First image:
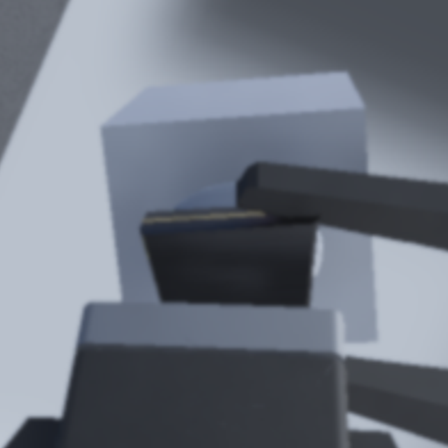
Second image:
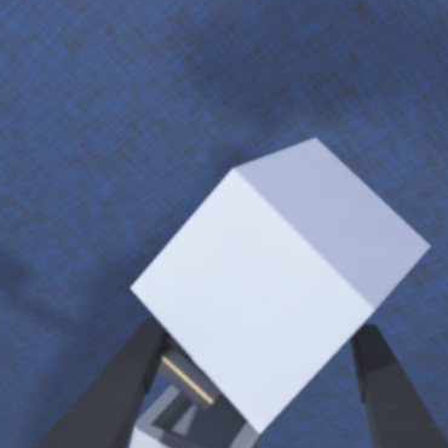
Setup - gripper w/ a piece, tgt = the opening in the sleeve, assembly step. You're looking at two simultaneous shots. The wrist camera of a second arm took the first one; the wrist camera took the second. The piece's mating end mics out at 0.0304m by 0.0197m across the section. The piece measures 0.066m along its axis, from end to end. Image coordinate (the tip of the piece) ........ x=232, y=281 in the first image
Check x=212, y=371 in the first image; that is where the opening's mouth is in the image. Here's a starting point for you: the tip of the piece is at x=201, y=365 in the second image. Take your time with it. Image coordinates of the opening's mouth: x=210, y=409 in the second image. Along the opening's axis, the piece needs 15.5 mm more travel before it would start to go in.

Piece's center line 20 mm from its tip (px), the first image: x=240, y=241
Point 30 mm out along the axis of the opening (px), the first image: x=221, y=250
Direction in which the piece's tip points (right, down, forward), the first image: [-0.10, 0.30, -0.95]
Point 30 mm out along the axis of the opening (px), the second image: x=235, y=329
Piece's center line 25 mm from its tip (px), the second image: x=247, y=314
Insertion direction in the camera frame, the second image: [-0.25, 0.88, 0.40]
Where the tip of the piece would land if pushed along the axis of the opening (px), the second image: x=190, y=405
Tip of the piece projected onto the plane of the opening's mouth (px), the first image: x=228, y=347
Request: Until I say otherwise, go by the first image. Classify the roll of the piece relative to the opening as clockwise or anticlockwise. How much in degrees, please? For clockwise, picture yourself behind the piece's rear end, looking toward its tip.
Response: 6.5° clockwise
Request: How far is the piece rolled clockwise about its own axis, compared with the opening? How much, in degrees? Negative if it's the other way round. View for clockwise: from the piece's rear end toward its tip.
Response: 6.5
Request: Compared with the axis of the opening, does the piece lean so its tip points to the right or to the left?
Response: Left
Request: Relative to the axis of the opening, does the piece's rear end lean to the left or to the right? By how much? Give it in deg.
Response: 2.9° right
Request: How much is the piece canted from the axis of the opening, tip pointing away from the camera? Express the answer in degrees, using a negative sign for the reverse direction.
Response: -20.3
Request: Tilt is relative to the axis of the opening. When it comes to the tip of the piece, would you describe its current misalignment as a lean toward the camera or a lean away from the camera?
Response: Toward
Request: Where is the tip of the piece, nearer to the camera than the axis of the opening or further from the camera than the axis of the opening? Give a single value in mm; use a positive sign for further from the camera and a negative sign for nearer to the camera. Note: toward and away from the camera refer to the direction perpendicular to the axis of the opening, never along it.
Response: -5.7
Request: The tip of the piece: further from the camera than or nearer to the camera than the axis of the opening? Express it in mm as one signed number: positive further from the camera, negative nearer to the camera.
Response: -5.7
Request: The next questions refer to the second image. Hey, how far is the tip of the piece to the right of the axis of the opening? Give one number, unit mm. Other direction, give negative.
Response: -6.1
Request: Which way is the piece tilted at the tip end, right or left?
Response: Left
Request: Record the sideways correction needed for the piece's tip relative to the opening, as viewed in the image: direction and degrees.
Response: Right, 18.9°
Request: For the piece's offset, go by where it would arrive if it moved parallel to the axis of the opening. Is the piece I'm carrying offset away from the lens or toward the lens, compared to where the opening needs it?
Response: It's offset toward the lens.
